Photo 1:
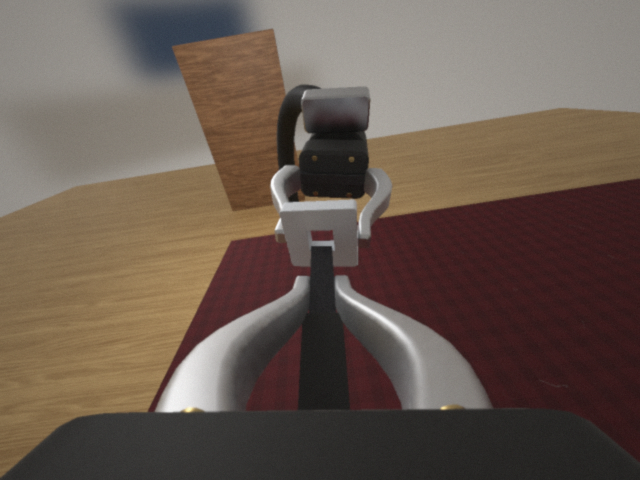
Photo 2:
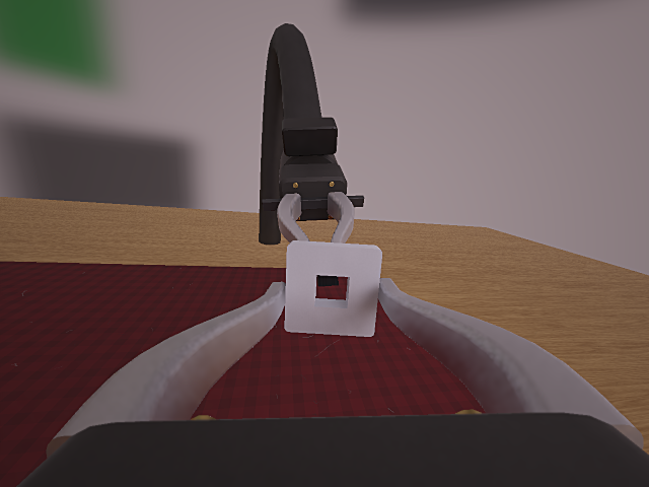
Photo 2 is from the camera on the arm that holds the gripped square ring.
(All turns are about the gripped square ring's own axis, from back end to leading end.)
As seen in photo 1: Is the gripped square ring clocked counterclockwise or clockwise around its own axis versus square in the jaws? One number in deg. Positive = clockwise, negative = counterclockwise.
-6
